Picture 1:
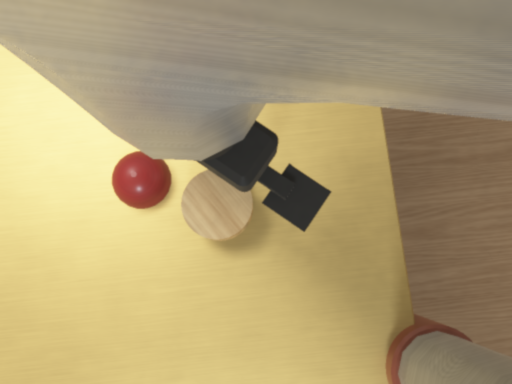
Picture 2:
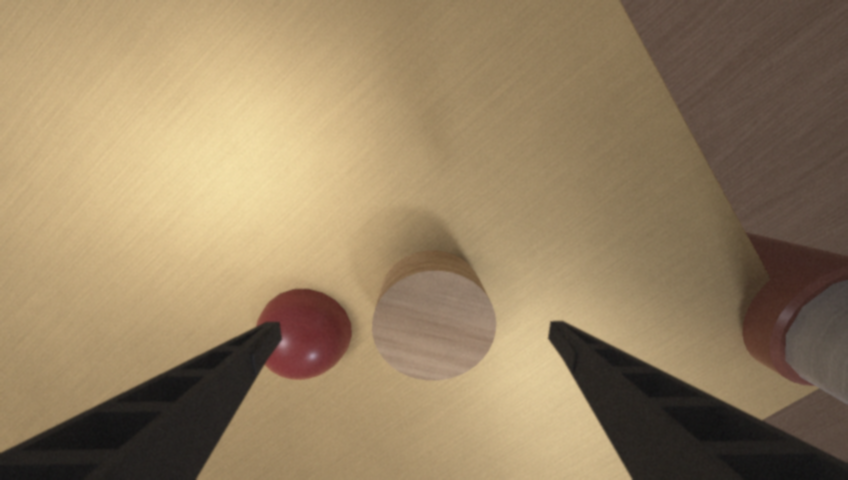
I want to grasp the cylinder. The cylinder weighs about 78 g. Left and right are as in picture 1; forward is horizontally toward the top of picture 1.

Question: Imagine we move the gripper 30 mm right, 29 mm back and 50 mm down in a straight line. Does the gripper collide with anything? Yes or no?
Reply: Yes
